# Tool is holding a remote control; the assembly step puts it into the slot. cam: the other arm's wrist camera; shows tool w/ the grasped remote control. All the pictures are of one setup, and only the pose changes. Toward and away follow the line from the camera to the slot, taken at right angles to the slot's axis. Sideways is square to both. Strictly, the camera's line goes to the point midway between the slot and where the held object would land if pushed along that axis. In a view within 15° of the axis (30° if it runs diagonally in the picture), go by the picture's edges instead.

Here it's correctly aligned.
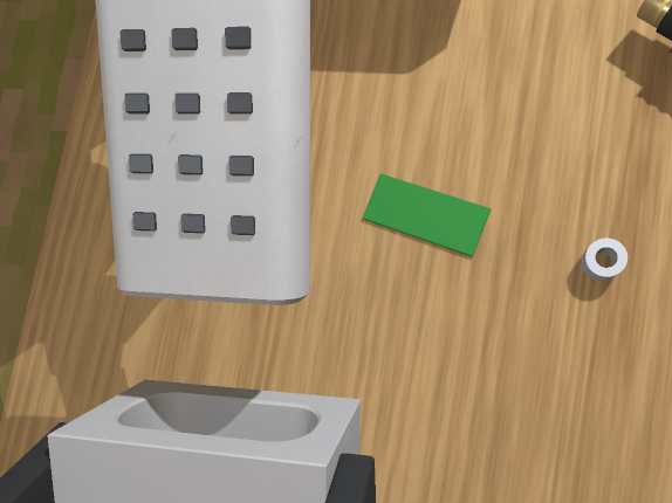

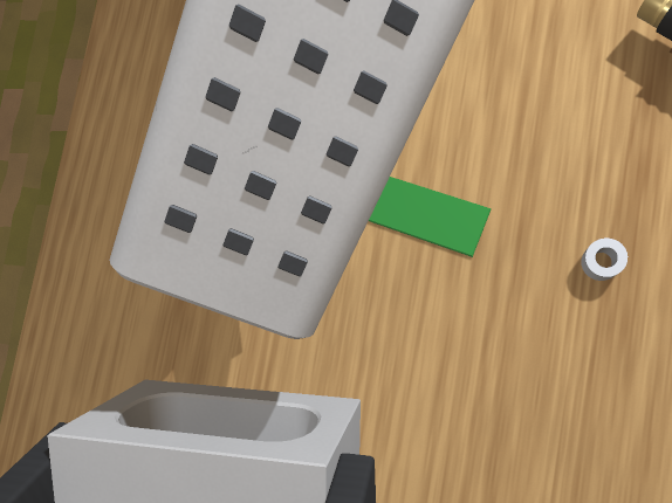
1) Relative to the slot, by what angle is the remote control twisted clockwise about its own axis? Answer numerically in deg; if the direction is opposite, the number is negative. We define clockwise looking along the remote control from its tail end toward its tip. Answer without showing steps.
-18
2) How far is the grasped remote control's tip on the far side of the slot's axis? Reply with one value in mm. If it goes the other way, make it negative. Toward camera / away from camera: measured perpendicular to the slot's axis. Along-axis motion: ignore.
-7.6
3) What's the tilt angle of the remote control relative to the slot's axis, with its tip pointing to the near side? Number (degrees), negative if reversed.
-18
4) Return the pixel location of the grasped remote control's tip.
[218, 298]
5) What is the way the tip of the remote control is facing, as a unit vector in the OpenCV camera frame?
[-0.44, 0.84, 0.33]
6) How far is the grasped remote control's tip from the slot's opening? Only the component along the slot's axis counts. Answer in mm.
30.6 mm

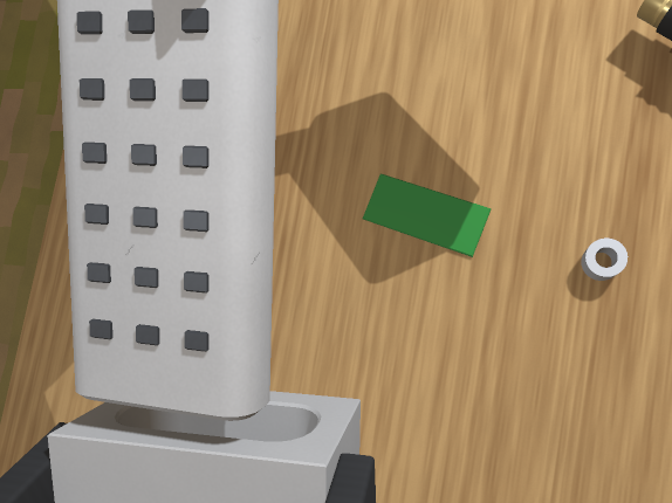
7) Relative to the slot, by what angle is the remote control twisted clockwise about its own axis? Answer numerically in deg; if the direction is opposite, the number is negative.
3
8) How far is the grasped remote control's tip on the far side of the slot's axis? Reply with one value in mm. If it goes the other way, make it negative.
-4.2
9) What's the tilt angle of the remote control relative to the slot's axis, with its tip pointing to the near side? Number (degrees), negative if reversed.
1
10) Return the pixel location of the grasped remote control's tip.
[173, 399]
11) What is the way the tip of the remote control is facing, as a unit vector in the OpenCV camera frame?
[-0.06, 0.98, 0.17]
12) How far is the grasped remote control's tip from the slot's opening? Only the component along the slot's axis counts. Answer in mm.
6.9 mm

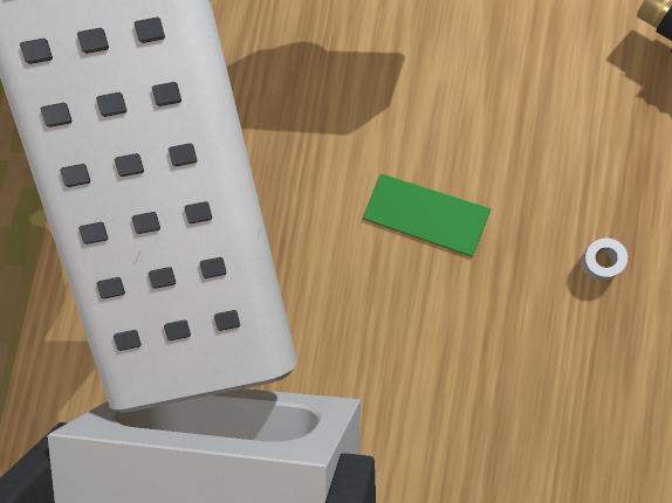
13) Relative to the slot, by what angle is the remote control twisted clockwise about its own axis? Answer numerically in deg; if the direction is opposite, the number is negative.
-13
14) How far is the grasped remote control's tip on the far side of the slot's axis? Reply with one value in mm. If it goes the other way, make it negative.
1.8
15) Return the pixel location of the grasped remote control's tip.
[207, 387]
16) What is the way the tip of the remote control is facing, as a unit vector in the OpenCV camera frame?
[0.19, 0.96, 0.21]
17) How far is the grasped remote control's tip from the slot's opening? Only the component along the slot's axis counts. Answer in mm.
6.7 mm

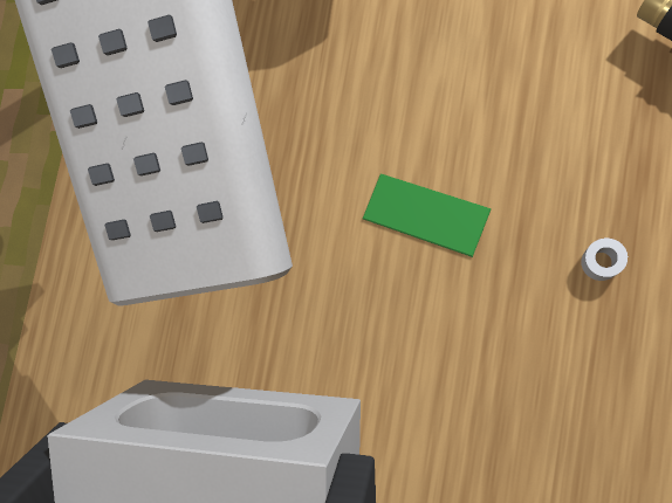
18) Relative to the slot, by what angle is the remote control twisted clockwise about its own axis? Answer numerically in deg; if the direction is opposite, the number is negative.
0
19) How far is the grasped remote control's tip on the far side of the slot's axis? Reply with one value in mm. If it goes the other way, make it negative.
3.3
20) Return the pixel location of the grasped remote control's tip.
[202, 288]
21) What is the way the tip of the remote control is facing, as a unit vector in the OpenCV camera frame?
[0.18, 0.96, 0.21]
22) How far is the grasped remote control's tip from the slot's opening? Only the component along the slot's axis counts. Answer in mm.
30.8 mm

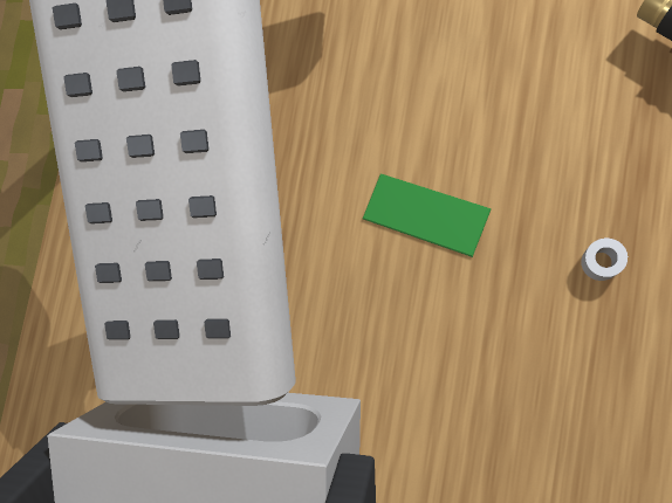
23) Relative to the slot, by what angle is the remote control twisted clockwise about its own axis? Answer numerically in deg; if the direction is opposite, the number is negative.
0
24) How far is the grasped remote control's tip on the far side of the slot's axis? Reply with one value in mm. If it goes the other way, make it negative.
-7.2
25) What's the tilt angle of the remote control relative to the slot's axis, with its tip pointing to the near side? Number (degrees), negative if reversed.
2
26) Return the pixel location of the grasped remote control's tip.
[198, 393]
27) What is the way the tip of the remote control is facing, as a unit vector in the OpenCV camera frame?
[0.06, 0.98, 0.18]
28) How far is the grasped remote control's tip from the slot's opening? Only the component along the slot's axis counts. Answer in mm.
8.8 mm

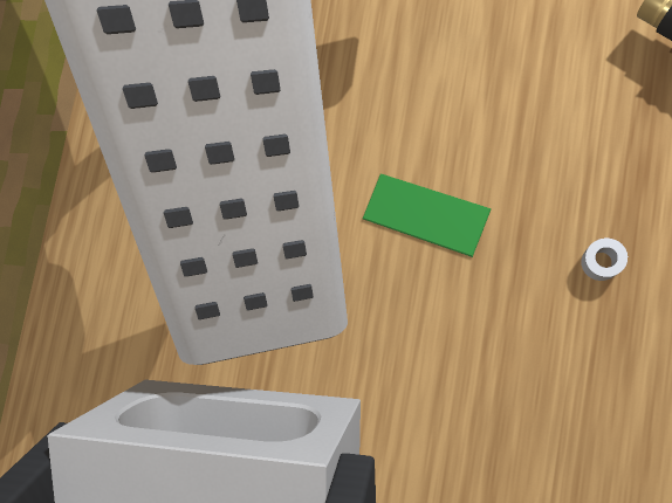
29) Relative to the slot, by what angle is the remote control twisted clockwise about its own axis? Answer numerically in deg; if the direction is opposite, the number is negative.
-24
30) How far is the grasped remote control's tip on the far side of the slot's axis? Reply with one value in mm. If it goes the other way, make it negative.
13.2
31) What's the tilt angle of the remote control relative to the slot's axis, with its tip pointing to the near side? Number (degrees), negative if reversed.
-22
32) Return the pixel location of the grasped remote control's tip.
[266, 336]
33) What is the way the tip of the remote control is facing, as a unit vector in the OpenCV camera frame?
[0.05, 0.82, 0.57]
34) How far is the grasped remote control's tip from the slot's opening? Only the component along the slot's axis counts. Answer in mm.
15.4 mm

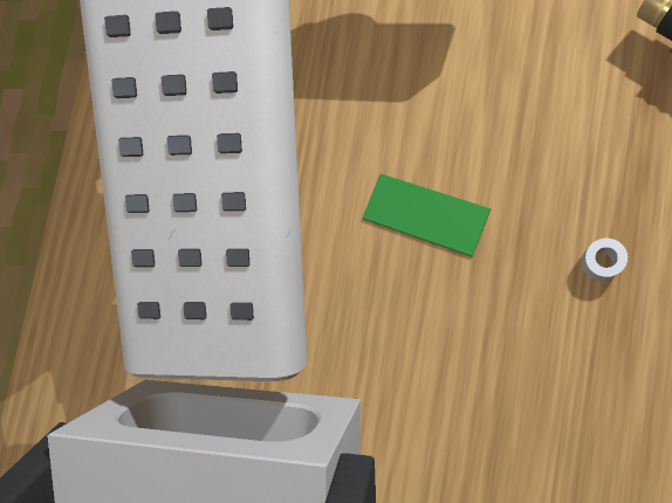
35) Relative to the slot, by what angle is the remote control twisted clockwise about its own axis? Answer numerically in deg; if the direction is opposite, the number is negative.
-2
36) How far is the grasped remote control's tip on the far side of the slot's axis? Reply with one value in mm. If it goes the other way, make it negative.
3.7
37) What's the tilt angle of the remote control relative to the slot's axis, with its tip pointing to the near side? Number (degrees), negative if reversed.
1
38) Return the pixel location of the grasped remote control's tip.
[217, 370]
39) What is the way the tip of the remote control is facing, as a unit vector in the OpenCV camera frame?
[0.02, 0.98, 0.19]
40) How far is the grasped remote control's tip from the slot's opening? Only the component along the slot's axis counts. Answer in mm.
10.0 mm
